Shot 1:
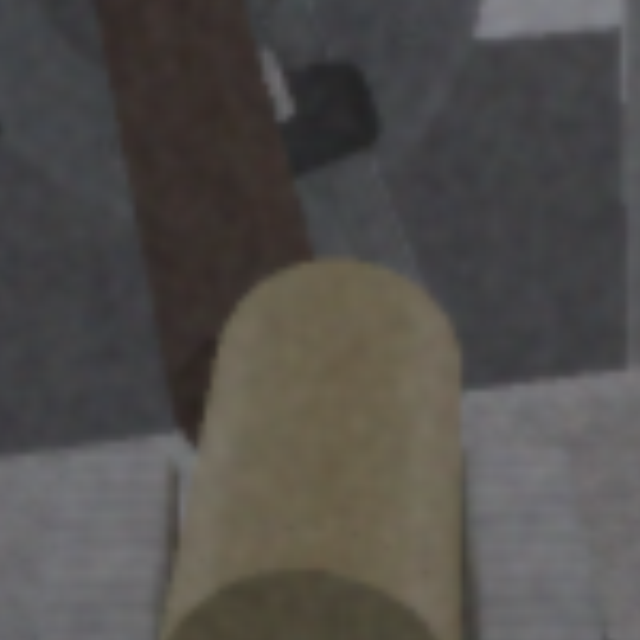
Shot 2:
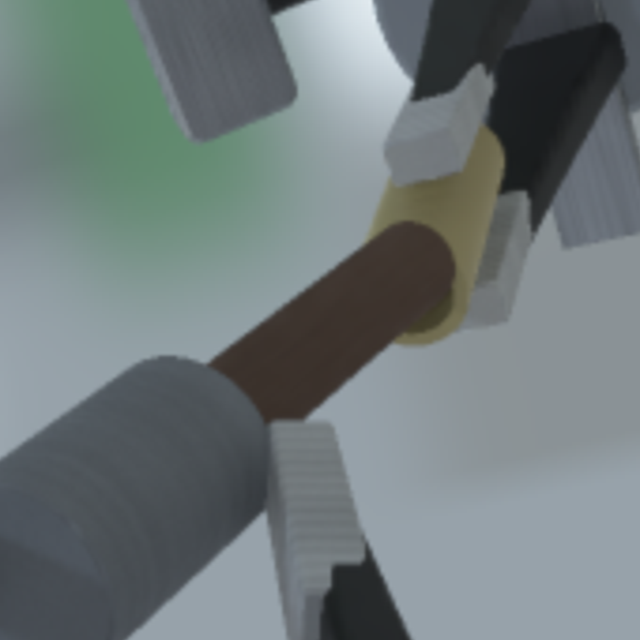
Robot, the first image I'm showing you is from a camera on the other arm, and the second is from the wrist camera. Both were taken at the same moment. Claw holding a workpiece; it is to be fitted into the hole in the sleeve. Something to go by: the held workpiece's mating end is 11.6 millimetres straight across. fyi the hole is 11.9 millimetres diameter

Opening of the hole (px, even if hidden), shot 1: [338, 373]
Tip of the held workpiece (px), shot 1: [260, 395]
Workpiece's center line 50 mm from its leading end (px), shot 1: [172, 20]
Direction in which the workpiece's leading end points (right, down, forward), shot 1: [0.14, 0.60, -0.79]
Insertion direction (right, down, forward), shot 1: [-0.07, 0.43, -0.90]
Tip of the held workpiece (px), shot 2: [412, 264]
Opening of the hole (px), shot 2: [408, 295]
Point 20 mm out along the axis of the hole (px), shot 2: [383, 375]
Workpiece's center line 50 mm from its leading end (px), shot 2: [224, 417]
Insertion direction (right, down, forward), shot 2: [0.31, -0.56, 0.77]
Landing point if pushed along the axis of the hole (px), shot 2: [414, 257]
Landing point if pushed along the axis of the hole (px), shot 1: [258, 407]

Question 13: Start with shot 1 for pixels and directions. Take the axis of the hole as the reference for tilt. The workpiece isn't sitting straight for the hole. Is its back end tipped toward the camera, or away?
Toward

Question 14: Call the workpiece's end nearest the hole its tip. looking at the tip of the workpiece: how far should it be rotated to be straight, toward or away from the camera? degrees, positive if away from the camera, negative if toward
-10°

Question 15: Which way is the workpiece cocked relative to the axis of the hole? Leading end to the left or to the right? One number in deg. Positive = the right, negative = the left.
13

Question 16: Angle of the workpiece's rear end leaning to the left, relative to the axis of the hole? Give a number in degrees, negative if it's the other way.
13

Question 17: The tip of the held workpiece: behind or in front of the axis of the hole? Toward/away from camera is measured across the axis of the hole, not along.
Behind

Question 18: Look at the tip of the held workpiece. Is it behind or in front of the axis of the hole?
Behind

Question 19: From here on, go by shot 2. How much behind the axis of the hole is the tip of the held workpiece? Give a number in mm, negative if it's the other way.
-5.7

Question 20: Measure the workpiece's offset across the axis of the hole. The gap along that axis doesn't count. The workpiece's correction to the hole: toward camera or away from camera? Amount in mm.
Away from camera, 5.7 mm.
